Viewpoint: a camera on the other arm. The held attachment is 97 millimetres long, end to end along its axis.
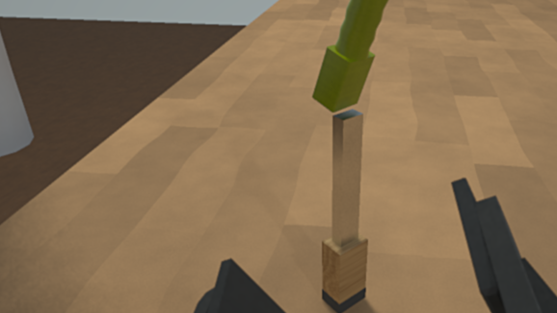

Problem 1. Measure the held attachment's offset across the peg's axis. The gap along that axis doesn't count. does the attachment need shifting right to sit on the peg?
yes
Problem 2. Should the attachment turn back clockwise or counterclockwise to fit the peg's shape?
clockwise
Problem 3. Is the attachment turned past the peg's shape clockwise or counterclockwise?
counterclockwise
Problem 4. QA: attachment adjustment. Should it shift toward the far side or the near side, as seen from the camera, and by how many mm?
Near side, 3.6 mm
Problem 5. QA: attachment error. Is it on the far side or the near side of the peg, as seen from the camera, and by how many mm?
Far side, 3.6 mm
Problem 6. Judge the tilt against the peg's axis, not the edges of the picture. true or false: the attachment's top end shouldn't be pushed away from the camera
false
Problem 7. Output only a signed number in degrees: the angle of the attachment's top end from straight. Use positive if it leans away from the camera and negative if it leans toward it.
-9
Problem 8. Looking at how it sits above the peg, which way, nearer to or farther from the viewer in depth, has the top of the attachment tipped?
Toward the viewer
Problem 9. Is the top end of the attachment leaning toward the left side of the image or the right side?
Right side
